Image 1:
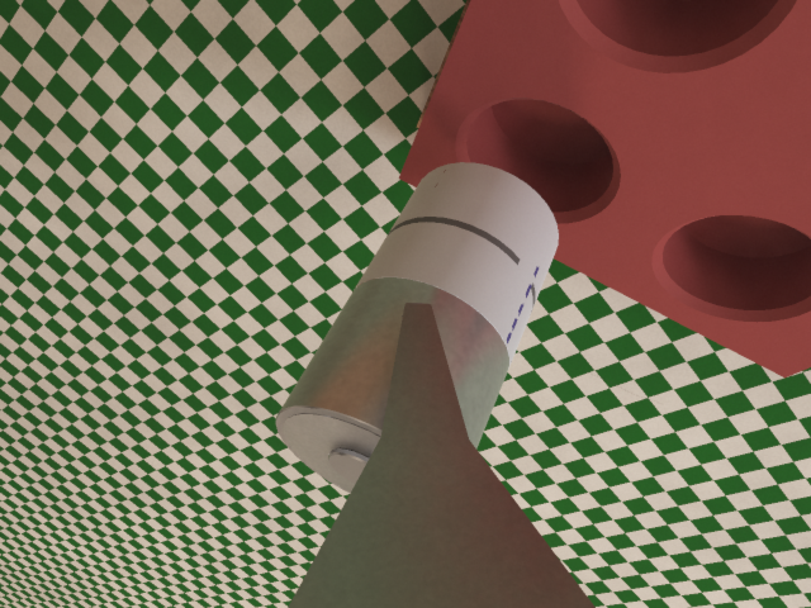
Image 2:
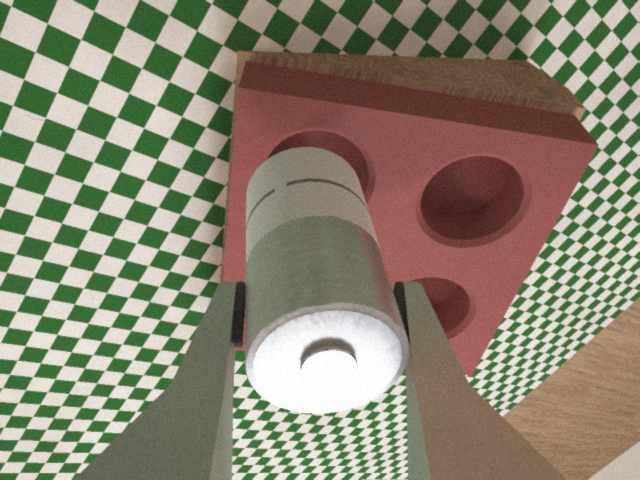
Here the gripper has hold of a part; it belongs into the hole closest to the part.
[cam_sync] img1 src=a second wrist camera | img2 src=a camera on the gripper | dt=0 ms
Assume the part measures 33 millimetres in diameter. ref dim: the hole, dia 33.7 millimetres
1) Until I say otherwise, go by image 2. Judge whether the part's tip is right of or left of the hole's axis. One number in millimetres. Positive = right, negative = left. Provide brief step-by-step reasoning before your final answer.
Tip at [304, 197], hole at [316, 181]
Gap along the axis ≈ 17.1 mm
Pushed straight in, it lands at [305, 166]
Its miss has a component of 11.3 px left
Scale that way ≈ 3.18 px/mm
Offset = 11.3 / 3.18 = 3.6 mm
Answer: -3.6
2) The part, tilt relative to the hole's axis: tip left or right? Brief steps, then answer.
Tip at [304, 197]
50 mm back along its center line: [322, 324]
If it were straight, that would be at [298, 328]
The difference has a component of 23.6 px right
At about 4.64 px/mm, that's 23.6 / 4.64 = 5.1 mm
Its rear end leans asin(5.1 / 50) = 6° that way, so its tip points left
Answer: Left
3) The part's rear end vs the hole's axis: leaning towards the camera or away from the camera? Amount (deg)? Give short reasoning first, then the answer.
Tip at [304, 197]
50 mm back along its center line: [322, 324]
If it were straight, that would be at [298, 328]
The difference has a component of 4.4 px towards the camera
At about 3.15 px/mm, that's 4.4 / 3.15 = 1.4 mm
Its rear end leans asin(1.4 / 50) = 2° that way, so its tip points away from the camera
Answer: Towards, 2°
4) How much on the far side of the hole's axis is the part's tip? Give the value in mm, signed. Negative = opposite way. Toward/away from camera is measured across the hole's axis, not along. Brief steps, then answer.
Image 2: tip at [304, 197], hole at [316, 181]
Image 1: tip at [484, 223], hole at [534, 166]
Let g be the gap along the axis, d the offset away from image 2's camera, and s the offset to the right in image 2
s ≈ -3.6 mm
In image 2 it looks 4.8 mm out along the axis: 0.54 g + 0.84 d + 0.02 s = 4.8
In image 1 it looks 14.9 mm out along the axis: 0.74 g + 0.01 d - 0.68 s = 14.9
Solving: g = 16.9 mm, d = -5.1 mm
Answer: -5.1
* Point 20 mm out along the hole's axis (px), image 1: [505, 233]
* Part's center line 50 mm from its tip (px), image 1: [388, 412]
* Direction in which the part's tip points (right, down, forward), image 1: [0.40, -0.73, 0.55]
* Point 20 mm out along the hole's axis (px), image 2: [315, 218]
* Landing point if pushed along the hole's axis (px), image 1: [509, 167]
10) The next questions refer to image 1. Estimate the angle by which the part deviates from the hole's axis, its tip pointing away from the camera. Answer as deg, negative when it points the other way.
6
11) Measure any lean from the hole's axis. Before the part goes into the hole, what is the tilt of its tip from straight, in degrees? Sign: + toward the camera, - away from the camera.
-6°
